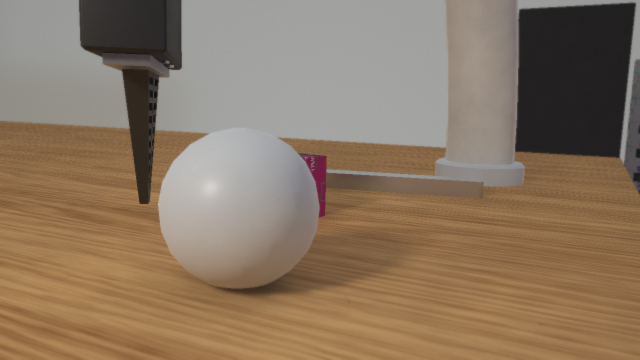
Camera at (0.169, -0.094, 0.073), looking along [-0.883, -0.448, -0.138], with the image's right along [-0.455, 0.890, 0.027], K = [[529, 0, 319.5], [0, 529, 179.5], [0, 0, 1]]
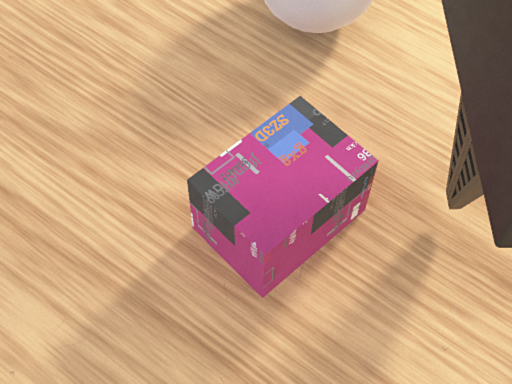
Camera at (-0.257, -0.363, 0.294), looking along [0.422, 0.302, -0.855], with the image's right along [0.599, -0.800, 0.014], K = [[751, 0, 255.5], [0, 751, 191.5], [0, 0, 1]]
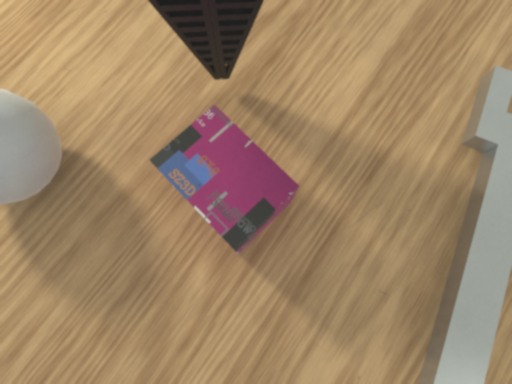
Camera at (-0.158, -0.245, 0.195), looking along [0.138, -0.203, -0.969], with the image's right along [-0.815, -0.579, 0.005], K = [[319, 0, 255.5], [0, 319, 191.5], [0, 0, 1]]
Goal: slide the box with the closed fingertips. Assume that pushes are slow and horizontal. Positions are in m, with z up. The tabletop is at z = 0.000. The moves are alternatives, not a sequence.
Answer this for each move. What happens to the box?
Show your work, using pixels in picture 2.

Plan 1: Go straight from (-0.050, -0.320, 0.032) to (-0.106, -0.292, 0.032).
Center of mass: (281, 195)
Path: (454, 129) to (328, 184)
Looking along the push, its line passes 0.010 m left of the center of mass.
Pushing on the left turns it clockwise.
Answer: It slides, and turns clockwise by about 15° (seen from above).

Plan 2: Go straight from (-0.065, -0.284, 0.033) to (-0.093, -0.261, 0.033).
Center of mass: (281, 195)
Path: (367, 108) to (285, 123)
Looking along the push, its line passes 0.027 m right of the center of mass.
Pushing on the right turns it counterclockwise.
Answer: It slides, and turns counterclockwise by about 20° (seen from above).

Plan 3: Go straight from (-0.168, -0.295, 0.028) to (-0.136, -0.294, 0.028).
Center of mass: (281, 195)
Path: (242, 304) to (289, 242)
Looking along the push, its line passes 0.017 m right of the center of mass.
Pushing on the right turns it counterclockwise.
Answer: It slides, and turns counterclockwise by about 15° (seen from above).
